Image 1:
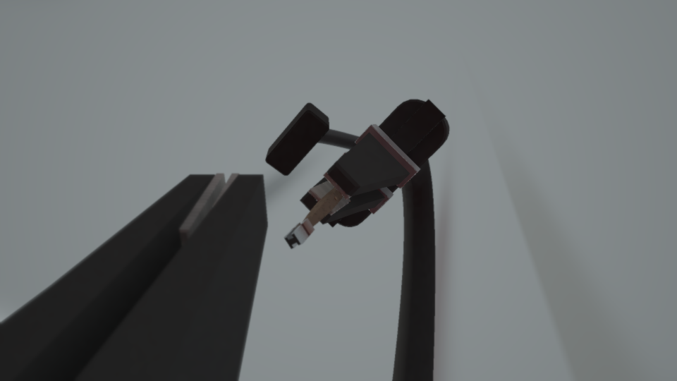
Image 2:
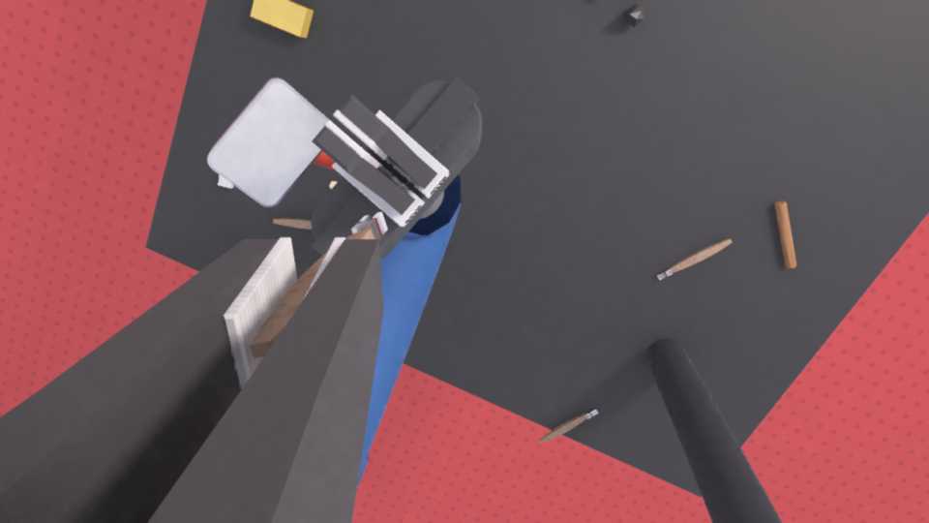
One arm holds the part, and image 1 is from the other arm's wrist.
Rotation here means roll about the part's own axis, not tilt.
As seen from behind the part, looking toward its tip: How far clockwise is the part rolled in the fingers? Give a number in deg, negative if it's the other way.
-15.5

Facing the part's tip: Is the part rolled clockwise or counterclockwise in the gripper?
clockwise
